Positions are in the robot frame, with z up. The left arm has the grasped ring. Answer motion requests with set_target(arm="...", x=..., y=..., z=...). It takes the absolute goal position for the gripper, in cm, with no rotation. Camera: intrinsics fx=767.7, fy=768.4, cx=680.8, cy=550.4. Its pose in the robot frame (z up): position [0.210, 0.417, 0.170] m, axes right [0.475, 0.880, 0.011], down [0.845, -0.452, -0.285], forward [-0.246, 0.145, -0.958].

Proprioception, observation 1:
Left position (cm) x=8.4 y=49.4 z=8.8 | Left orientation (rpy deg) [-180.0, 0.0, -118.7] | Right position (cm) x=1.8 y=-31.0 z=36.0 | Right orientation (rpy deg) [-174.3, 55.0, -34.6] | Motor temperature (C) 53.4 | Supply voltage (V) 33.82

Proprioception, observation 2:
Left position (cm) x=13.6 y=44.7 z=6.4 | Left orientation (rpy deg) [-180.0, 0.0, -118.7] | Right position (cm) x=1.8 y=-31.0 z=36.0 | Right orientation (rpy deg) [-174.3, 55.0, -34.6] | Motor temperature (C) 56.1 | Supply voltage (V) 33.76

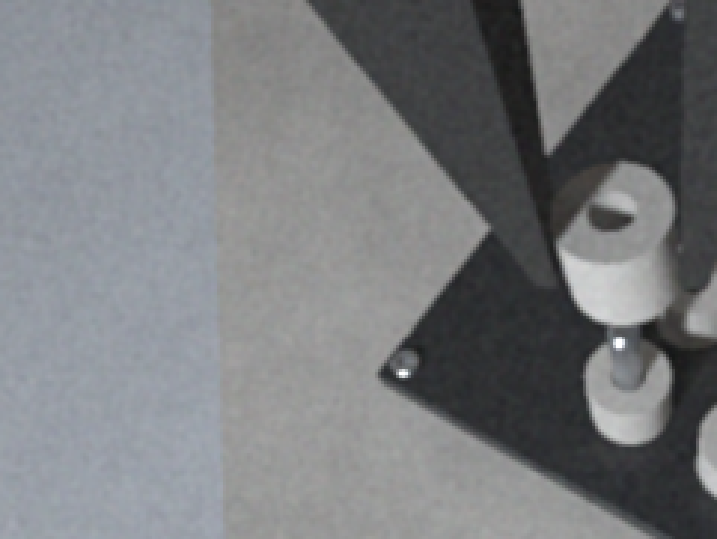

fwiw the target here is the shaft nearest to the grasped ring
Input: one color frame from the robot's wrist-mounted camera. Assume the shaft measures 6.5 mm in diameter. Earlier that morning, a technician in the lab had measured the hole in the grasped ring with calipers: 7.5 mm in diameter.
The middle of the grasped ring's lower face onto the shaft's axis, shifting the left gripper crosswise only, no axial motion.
set_target(arm="left", x=13.1, y=44.7, z=6.4)
